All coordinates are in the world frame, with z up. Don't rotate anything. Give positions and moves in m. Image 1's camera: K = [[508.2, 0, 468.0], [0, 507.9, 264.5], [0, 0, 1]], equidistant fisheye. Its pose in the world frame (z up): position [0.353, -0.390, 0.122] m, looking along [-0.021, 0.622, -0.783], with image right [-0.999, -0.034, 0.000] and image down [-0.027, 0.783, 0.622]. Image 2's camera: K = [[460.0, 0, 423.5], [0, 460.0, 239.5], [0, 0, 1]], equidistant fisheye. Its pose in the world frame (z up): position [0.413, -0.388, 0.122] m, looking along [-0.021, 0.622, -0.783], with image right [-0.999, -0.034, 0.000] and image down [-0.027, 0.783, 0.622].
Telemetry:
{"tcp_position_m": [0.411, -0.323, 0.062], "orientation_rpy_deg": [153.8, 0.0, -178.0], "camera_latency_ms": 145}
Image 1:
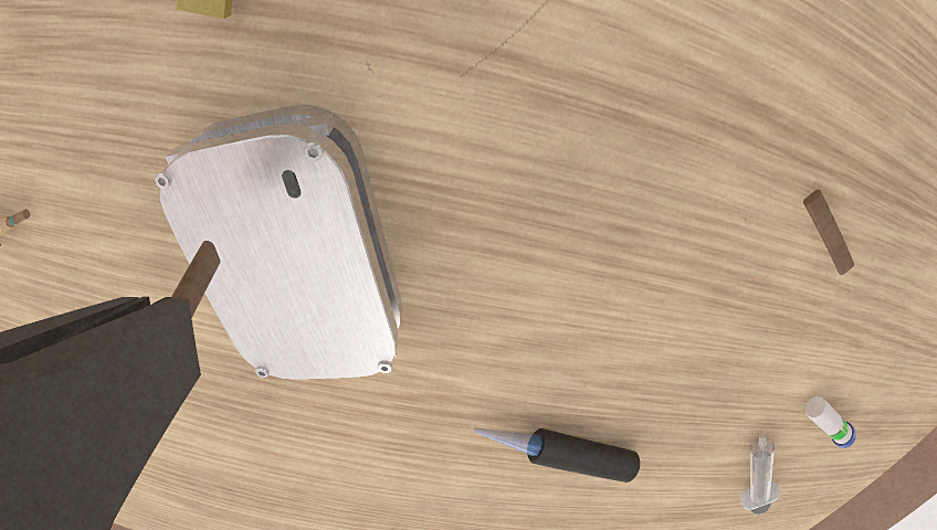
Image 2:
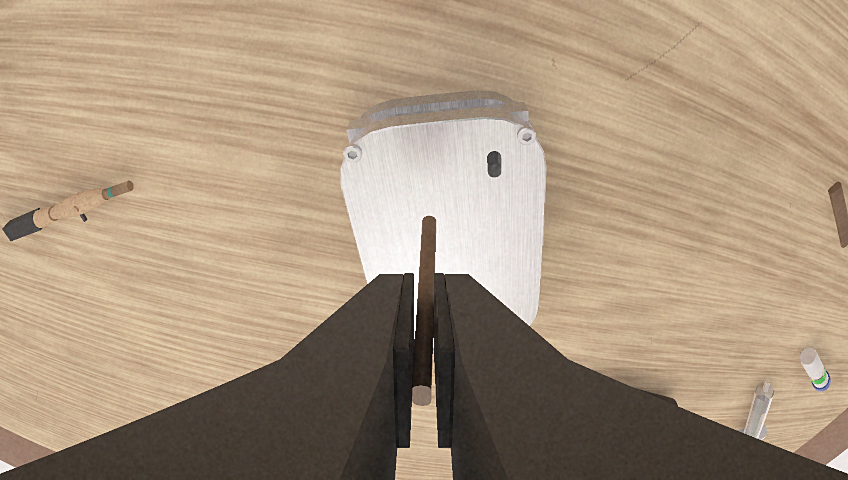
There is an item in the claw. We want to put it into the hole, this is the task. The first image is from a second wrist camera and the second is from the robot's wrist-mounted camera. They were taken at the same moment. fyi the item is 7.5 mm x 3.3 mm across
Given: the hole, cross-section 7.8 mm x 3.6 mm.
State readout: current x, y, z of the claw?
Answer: [0.411, -0.323, 0.062]
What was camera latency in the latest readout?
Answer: 145 ms
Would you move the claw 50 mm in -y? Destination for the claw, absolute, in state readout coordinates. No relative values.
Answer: [0.411, -0.373, 0.062]
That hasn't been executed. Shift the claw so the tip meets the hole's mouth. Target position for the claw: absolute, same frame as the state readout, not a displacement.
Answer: [0.395, -0.331, 0.045]
